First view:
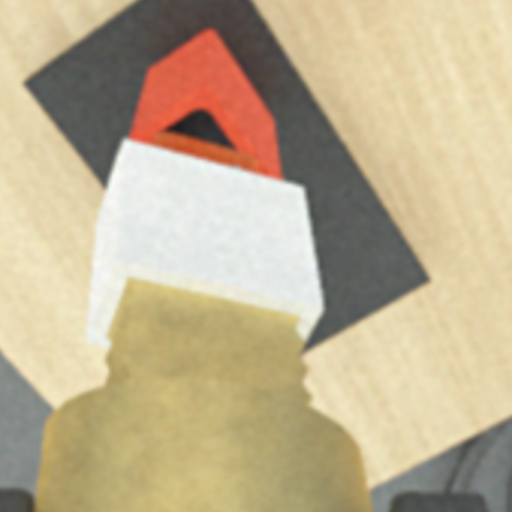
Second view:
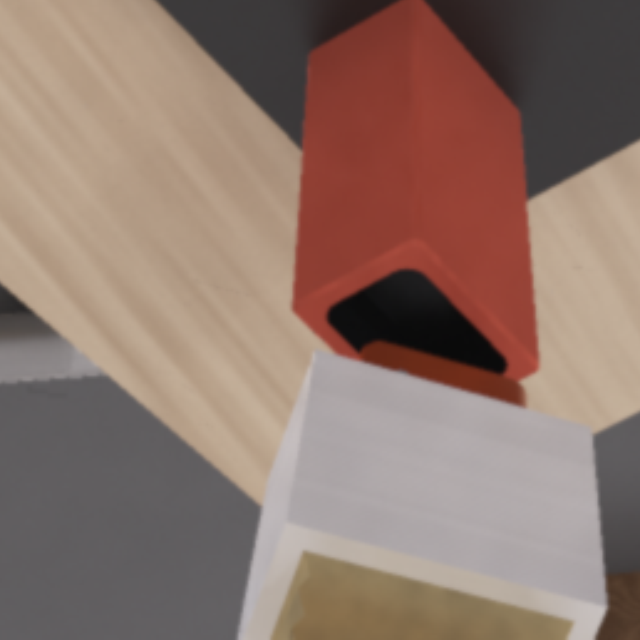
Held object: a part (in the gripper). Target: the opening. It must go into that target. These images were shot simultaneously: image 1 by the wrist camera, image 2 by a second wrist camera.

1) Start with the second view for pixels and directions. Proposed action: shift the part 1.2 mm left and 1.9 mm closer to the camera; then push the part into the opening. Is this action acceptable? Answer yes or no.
No. Tilt the part's back end 2 degrees right and 15 degrees farther from the camera, pivoting on its leading end. Twist it 37 degrees clockwise, as seen from its back end. Then make that move, and guide it straight in.

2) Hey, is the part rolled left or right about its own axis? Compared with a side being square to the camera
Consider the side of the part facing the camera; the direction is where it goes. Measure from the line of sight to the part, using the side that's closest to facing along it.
right
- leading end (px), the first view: (198, 167)
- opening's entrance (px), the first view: (207, 168)
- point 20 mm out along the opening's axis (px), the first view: (205, 223)
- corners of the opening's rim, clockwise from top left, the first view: (145, 141), (204, 101), (269, 194), (211, 230)
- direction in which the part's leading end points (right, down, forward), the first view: [-0.05, -0.68, 0.73]
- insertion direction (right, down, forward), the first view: [-0.01, -0.46, 0.89]
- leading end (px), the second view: (432, 400)
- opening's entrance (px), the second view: (418, 341)
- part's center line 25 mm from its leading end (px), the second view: (422, 587)
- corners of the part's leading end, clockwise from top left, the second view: (369, 337), (526, 382), (494, 461), (339, 418)
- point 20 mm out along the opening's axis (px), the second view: (420, 526)
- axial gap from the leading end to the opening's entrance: 5.1 mm
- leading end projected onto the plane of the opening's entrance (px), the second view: (432, 356)
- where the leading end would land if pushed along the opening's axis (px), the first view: (199, 155)
